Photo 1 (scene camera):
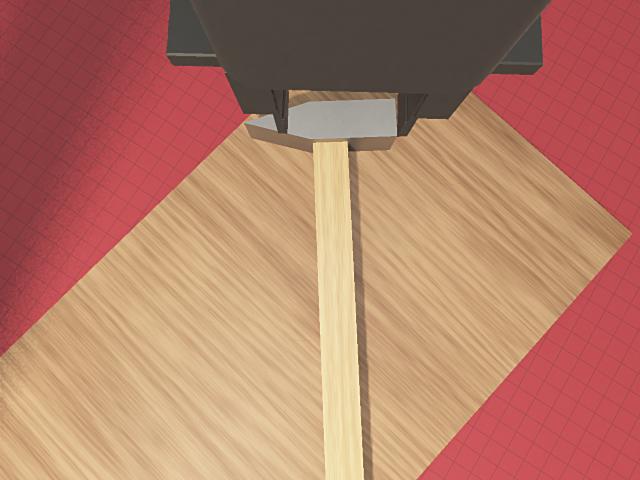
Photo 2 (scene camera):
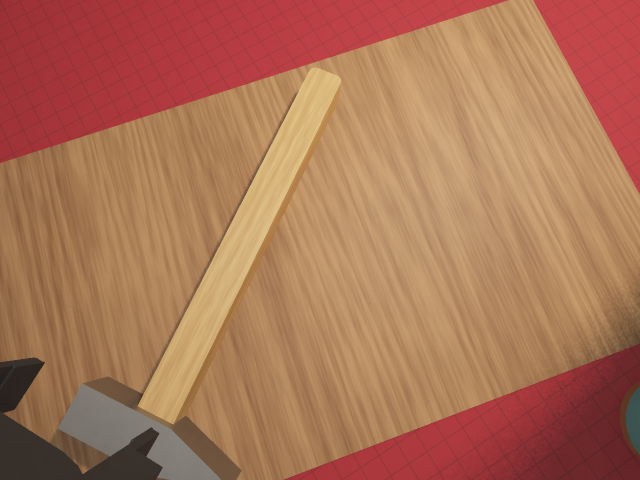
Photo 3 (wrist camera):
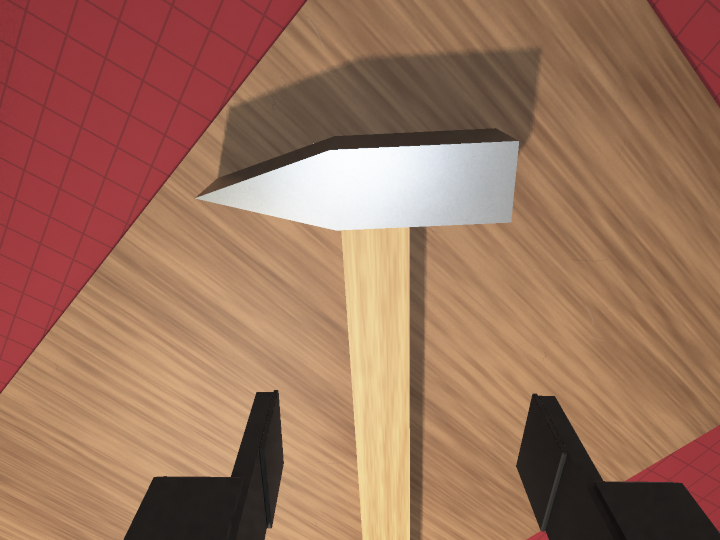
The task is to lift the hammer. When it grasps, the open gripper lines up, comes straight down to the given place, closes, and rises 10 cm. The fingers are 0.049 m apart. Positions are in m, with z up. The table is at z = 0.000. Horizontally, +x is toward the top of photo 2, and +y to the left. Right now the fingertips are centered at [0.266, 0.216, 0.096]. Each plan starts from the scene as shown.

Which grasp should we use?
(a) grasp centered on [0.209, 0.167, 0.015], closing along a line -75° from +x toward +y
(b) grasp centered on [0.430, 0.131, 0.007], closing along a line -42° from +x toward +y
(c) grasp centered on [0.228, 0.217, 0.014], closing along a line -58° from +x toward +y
(c)

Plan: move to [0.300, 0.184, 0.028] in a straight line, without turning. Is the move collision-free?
Yes.

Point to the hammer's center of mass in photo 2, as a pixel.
[160, 401]

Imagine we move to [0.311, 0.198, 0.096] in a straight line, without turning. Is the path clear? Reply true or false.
true

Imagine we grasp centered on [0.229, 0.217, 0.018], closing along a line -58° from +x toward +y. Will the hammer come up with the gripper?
Yes

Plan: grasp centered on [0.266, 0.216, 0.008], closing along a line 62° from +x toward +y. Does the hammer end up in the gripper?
Yes

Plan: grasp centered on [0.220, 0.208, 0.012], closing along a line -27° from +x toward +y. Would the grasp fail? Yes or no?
No

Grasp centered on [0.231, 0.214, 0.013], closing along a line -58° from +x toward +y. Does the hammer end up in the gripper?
Yes
